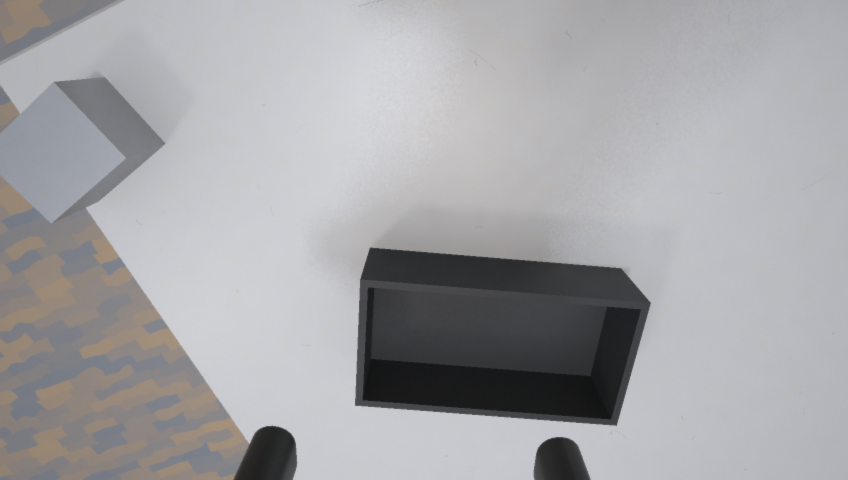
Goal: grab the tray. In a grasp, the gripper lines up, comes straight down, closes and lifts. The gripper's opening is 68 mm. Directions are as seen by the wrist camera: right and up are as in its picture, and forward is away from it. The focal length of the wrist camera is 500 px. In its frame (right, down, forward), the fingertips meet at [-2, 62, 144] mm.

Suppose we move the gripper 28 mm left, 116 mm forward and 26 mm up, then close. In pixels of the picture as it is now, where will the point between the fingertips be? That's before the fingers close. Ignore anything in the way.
[364, 309]

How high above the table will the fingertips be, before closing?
36 mm

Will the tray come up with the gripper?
Yes.

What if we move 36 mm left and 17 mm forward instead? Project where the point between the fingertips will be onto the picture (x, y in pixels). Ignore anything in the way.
[304, 433]

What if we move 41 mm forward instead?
[417, 407]

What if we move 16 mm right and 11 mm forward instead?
[468, 440]

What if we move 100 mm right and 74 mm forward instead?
[647, 382]

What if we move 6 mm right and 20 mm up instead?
[436, 386]

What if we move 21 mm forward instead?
[416, 427]
